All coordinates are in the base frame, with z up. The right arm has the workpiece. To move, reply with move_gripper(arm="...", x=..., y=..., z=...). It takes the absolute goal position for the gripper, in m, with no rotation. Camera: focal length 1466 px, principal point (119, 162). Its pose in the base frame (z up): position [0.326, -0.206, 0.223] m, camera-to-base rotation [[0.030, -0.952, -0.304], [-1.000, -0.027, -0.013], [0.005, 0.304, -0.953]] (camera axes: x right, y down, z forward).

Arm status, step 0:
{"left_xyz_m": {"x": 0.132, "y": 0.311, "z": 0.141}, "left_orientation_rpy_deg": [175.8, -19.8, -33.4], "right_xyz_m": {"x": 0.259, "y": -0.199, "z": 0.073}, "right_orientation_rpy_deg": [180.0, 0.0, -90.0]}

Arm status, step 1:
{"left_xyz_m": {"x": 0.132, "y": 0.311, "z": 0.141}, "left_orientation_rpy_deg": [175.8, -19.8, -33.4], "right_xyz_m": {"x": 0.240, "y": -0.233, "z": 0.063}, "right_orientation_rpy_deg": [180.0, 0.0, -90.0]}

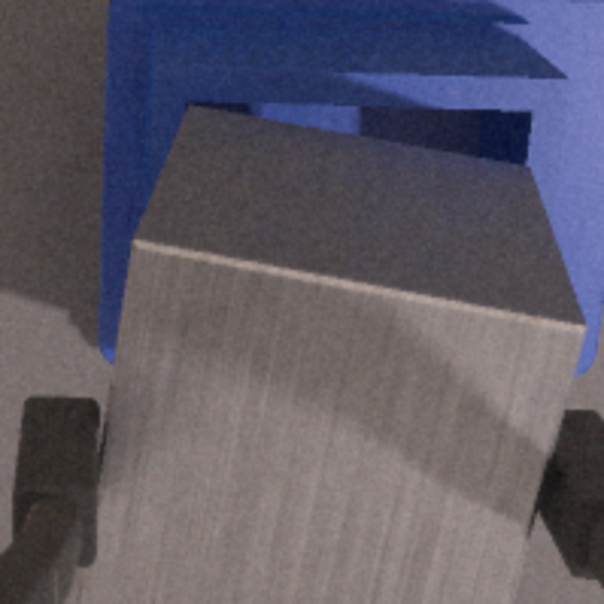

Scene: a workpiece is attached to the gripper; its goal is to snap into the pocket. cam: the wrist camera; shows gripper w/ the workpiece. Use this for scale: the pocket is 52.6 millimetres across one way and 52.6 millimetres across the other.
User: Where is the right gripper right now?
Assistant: {"x": 0.240, "y": -0.233, "z": 0.063}

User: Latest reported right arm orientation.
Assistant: [180.0, 0.0, -90.0]

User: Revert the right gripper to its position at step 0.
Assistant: move_gripper(arm="right", x=0.259, y=-0.199, z=0.073)

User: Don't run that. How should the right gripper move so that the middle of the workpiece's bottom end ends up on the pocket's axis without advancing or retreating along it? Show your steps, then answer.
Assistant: Now at {"x": 0.240, "y": -0.233, "z": 0.063}
Move by {"x": 0.000, "y": -0.005, "z": 0.000}
x: 0.240 + 0.000 = 0.240
y: -0.233 - 0.005 = -0.238
z: 0.063 + 0.000 = 0.063
Answer: move_gripper(arm="right", x=0.240, y=-0.238, z=0.063)
